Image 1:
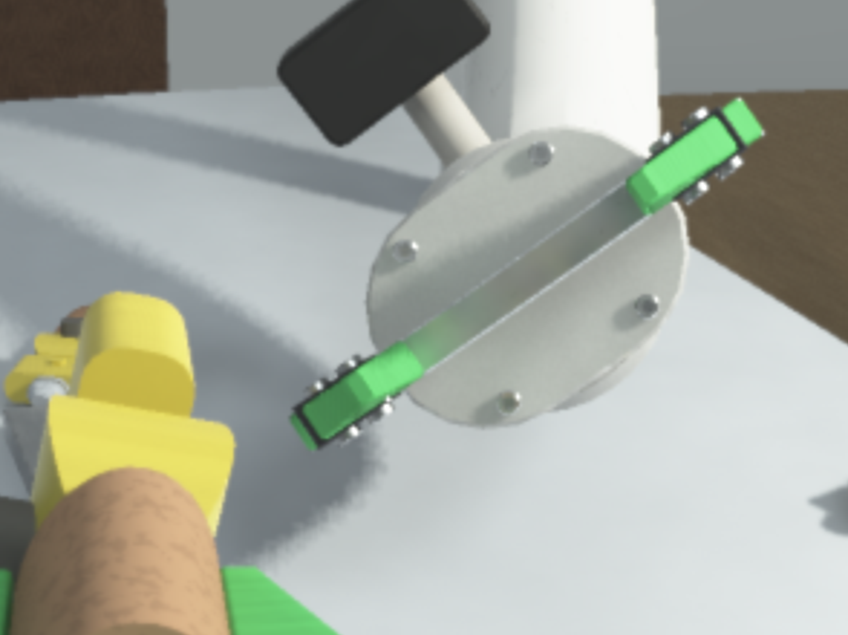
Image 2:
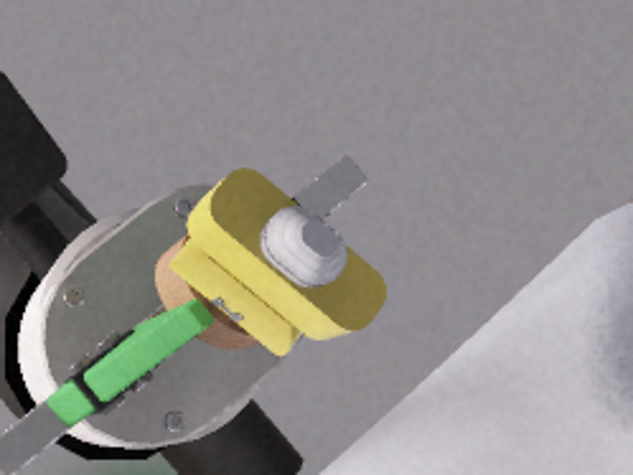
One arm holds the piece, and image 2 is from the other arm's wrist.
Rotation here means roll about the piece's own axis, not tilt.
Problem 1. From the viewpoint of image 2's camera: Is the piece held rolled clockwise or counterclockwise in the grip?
Counterclockwise
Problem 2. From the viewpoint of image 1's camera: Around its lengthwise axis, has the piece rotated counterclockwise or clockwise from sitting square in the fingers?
Clockwise
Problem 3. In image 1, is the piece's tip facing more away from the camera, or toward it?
Away
